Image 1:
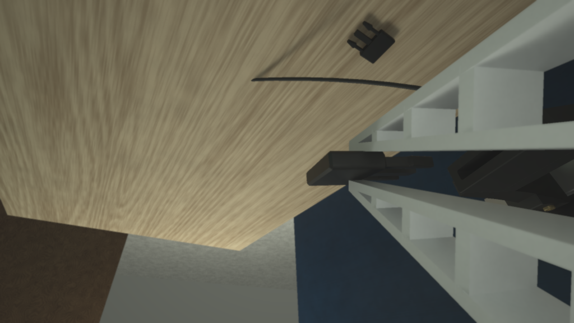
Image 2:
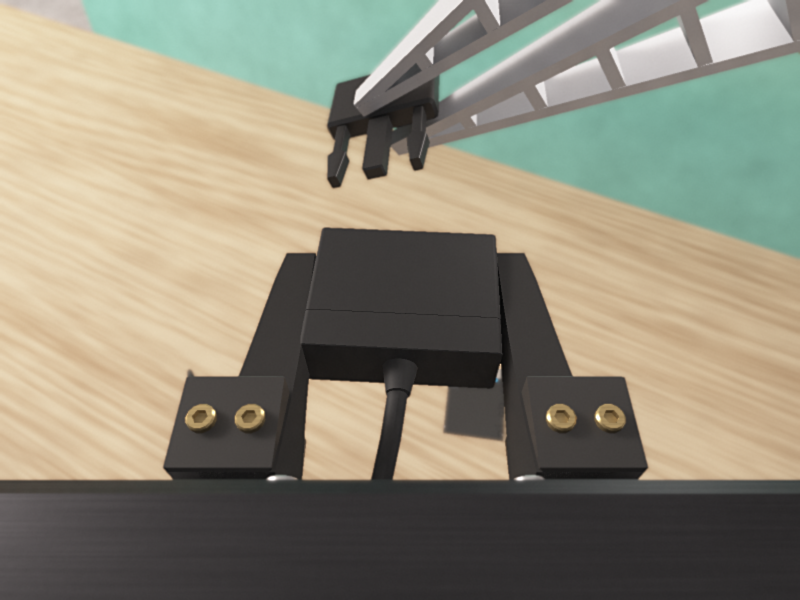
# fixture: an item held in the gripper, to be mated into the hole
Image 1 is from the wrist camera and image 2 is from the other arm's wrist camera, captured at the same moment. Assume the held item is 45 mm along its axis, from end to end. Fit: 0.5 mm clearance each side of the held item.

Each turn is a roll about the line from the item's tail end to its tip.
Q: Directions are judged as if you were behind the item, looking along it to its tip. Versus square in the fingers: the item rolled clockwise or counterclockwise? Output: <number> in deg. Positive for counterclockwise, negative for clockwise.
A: +17.6
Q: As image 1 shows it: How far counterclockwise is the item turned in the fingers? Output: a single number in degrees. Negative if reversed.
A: +17.6
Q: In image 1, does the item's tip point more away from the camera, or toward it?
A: Away
